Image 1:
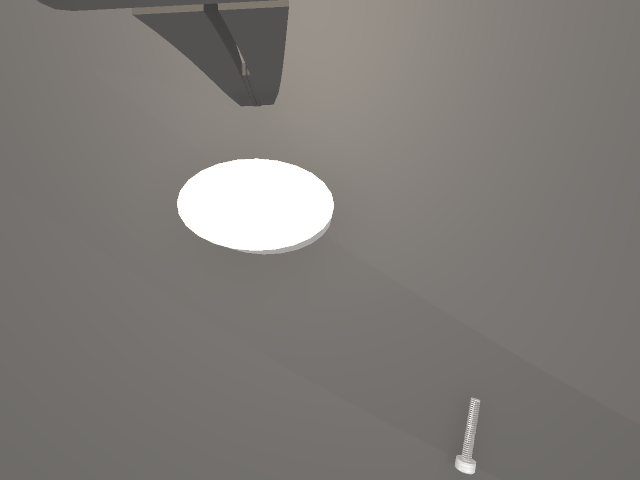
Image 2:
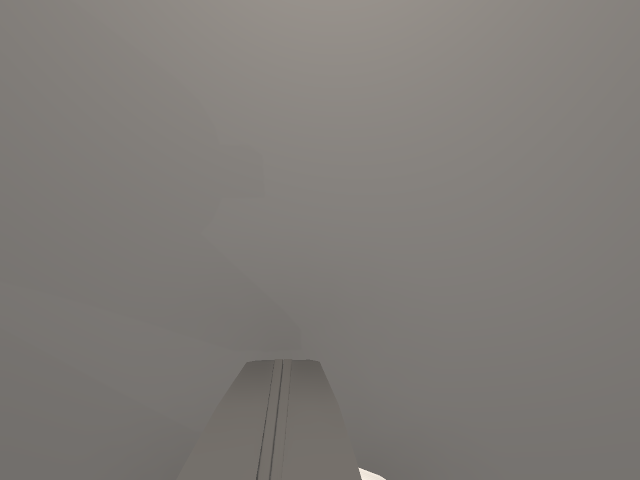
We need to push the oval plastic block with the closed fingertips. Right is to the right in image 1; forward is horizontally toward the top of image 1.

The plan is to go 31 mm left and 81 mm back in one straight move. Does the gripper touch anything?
Yes.
